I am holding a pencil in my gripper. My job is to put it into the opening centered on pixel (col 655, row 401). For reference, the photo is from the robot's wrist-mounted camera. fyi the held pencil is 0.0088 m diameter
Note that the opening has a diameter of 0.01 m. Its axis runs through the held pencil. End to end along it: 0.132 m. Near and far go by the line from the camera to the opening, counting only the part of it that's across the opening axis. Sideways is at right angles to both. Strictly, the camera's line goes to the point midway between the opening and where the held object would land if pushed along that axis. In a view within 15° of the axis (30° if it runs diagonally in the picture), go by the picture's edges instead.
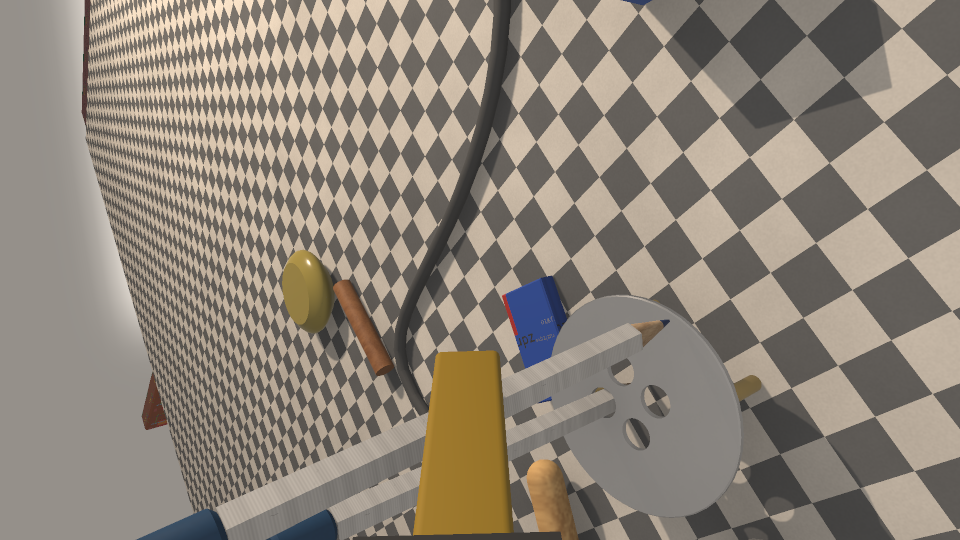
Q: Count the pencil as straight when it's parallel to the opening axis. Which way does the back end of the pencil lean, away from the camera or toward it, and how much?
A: Away from the camera, 4 degrees.

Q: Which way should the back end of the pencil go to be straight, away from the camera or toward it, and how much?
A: Toward the camera, 4 degrees.

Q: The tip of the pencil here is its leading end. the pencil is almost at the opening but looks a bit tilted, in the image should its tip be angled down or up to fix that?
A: its tip should be angled down.

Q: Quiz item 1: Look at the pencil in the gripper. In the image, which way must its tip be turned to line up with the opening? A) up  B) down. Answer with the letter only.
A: B

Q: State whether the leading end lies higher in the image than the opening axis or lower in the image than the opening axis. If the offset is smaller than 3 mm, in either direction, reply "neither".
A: higher

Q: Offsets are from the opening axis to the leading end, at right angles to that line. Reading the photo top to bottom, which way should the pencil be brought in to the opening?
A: Toward the bottom

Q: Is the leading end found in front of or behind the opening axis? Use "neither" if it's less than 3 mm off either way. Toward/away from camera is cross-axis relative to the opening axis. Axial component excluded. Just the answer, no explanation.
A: in front

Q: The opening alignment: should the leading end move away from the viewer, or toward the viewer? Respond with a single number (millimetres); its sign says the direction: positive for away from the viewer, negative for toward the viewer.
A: 18.9

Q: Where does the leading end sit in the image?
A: [668, 320]

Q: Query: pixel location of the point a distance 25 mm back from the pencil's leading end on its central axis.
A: [610, 348]

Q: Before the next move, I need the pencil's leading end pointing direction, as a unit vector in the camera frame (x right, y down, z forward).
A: [0.77, -0.23, 0.60]

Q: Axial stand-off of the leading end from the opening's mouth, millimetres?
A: 3.3 mm

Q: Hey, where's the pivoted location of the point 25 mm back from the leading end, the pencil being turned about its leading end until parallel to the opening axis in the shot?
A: [611, 340]

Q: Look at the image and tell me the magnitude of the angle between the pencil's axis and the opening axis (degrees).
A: 5°
